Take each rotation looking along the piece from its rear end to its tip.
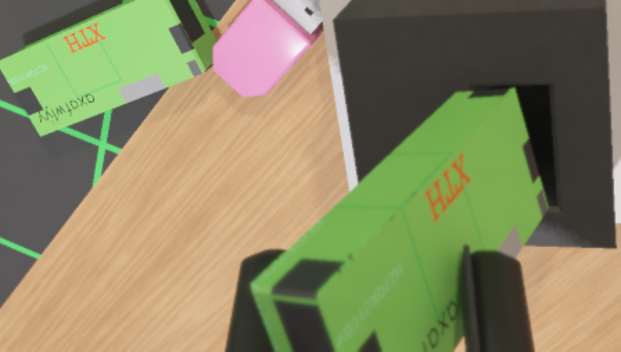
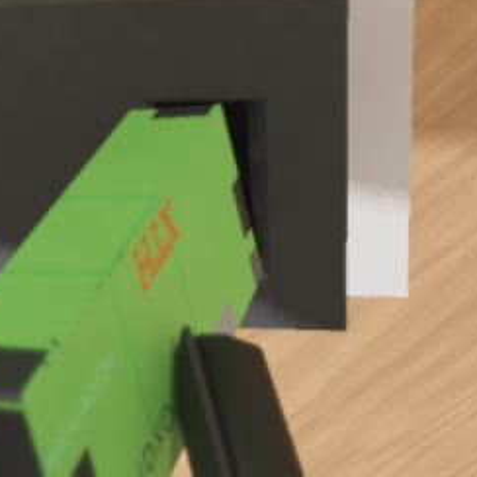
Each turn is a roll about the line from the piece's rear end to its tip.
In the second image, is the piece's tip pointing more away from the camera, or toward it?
Away
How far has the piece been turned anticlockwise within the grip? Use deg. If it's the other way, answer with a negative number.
+21
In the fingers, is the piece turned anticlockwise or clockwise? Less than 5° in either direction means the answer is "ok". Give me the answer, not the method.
Anticlockwise
